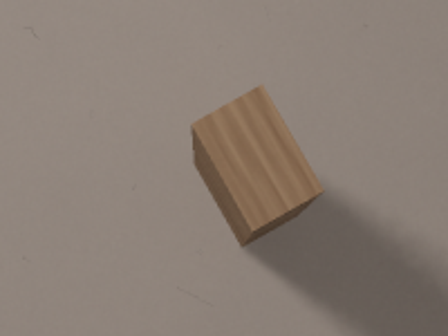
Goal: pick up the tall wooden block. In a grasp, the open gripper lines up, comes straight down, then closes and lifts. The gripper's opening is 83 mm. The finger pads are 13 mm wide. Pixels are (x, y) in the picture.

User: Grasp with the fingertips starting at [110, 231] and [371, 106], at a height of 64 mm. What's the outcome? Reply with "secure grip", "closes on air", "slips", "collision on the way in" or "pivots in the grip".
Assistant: secure grip
